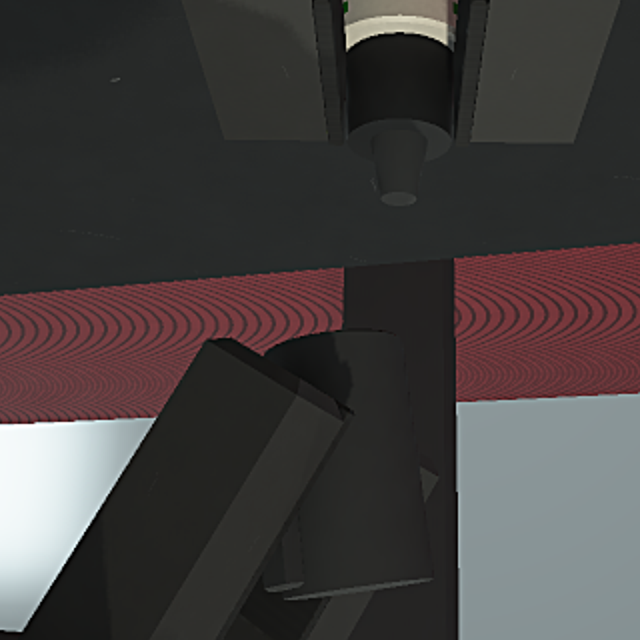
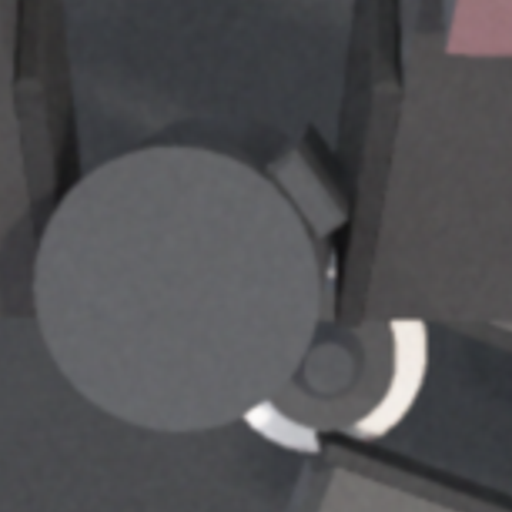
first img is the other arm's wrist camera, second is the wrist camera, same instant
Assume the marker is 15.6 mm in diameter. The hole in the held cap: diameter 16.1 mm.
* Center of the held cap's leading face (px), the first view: [332, 348]
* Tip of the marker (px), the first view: [398, 199]
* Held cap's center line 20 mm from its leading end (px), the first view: [349, 496]
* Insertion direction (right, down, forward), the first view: [0.01, -0.93, 0.37]
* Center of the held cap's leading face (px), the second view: [220, 228]
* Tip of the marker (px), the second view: [328, 368]
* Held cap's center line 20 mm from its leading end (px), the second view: [194, 265]
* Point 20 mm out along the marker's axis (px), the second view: [336, 389]
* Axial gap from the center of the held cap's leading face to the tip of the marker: 16.6 mm
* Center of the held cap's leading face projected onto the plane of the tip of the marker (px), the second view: [225, 226]
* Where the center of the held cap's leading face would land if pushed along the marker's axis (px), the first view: [336, 236]

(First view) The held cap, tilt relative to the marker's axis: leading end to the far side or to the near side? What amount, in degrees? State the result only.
1° to the near side

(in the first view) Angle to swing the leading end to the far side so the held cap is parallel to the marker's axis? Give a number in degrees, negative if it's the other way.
+1

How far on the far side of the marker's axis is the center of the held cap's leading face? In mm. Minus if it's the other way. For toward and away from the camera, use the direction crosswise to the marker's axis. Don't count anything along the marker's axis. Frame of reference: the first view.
+14.1

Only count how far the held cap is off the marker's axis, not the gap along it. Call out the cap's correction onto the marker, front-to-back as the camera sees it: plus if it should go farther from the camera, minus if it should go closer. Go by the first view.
-14.1 mm

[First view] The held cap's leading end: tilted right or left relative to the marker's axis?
Left

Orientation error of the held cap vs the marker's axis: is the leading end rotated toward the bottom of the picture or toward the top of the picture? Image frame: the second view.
Up

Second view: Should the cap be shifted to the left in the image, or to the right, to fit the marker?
It should be shifted to the right.

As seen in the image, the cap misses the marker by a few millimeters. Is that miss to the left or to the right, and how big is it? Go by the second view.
To the left, 9.8 mm
